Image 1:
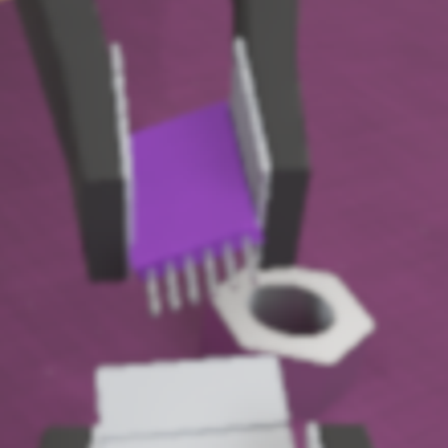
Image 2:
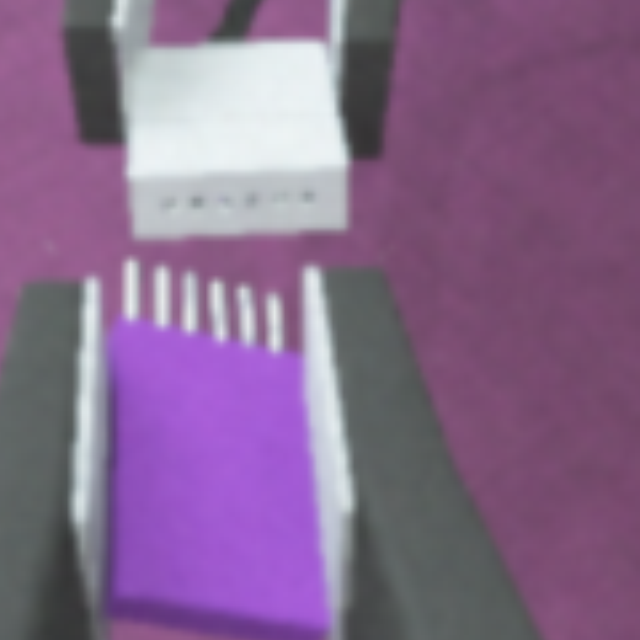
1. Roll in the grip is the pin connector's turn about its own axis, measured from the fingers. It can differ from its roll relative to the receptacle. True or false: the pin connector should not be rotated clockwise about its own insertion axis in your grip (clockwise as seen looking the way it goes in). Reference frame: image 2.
True
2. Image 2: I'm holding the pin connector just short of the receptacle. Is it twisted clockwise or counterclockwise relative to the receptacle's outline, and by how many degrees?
Clockwise, 21.6 degrees.
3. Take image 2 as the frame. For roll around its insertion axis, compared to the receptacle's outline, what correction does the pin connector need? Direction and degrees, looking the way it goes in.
Counterclockwise 21.6°
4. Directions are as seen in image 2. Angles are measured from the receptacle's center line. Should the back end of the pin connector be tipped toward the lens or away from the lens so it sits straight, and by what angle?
Toward the lens, 5.9°
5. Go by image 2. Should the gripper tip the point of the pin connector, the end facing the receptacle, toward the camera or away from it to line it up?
Away from it
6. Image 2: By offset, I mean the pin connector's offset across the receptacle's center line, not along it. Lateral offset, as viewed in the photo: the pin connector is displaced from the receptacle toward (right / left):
Left
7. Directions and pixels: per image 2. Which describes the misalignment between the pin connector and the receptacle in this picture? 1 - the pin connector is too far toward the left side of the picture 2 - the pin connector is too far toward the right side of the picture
1
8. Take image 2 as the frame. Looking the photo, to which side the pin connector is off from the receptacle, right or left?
Left
